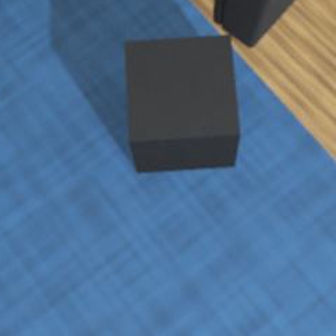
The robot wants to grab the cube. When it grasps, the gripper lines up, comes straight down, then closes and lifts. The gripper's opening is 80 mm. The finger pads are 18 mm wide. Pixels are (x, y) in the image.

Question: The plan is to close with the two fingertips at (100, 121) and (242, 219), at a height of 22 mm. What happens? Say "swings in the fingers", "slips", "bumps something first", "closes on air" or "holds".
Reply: slips
